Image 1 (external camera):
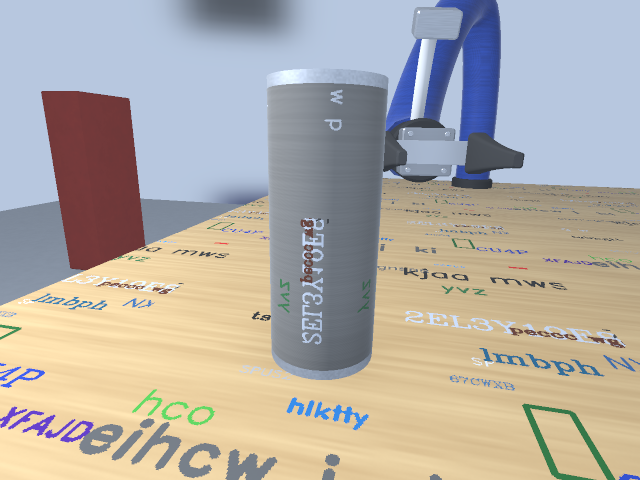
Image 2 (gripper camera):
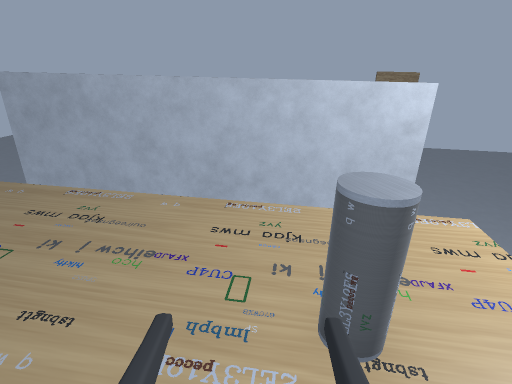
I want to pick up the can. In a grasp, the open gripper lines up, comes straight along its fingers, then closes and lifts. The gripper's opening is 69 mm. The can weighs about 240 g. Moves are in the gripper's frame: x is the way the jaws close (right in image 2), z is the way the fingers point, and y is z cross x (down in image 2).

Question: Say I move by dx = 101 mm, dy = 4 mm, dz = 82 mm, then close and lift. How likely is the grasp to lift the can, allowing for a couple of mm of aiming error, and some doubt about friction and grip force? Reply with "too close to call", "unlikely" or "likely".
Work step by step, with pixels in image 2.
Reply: Open fingertips: (345, 238) and (442, 240)
Their height above the table: 93 mm
Way in: a finger hits the can at (352, 255).
Answer: unlikely
